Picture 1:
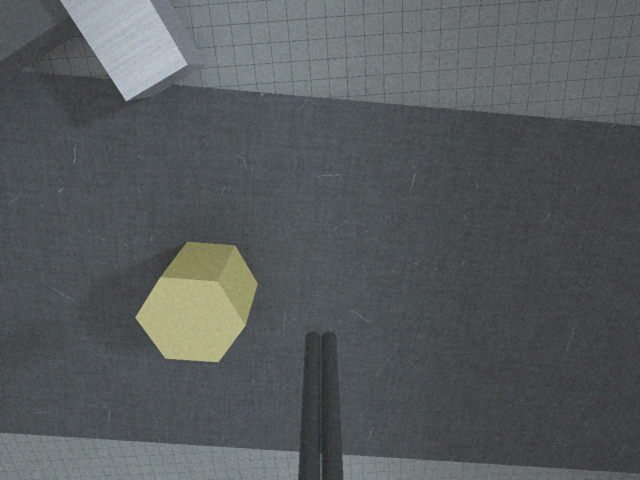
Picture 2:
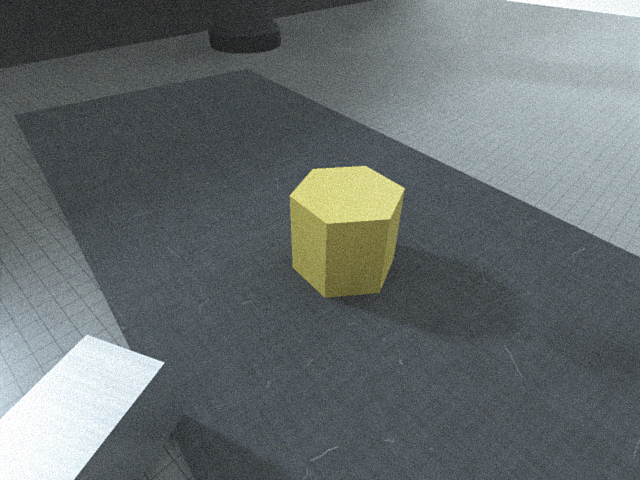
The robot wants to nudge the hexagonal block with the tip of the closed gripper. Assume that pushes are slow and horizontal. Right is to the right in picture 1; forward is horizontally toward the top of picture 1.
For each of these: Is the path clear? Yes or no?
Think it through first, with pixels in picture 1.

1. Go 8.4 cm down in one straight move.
Path of the gripper's tip: [320, 358] to [321, 238]
Height above the table: 11.3 cm to 2.9 cm
Nothing is in the way.
Answer: Yes
